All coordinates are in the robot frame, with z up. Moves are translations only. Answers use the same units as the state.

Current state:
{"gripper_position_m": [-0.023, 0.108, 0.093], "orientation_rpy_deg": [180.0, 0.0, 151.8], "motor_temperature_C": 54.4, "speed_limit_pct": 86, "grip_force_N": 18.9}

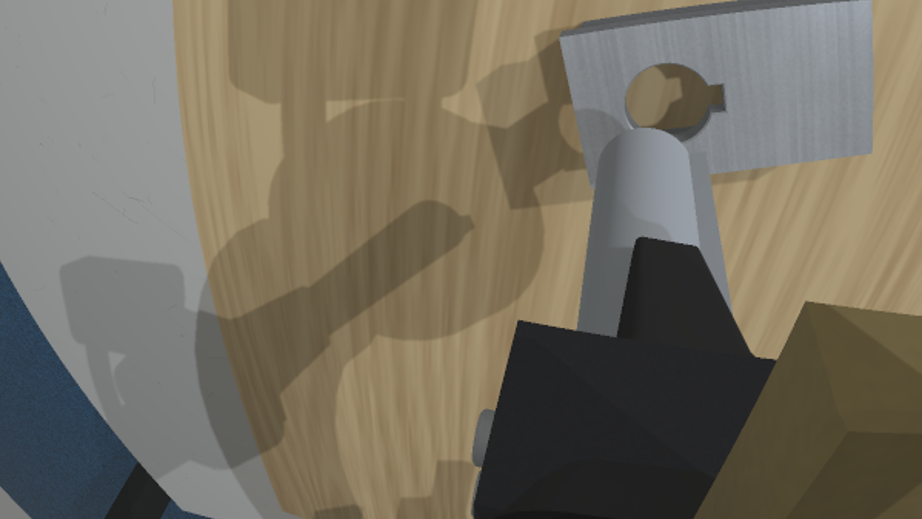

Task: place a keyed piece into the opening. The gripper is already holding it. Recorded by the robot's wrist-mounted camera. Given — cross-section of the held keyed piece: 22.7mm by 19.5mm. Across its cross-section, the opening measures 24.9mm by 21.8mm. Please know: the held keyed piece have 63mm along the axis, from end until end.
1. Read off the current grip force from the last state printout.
18.9 N

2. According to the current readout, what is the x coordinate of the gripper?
-0.023
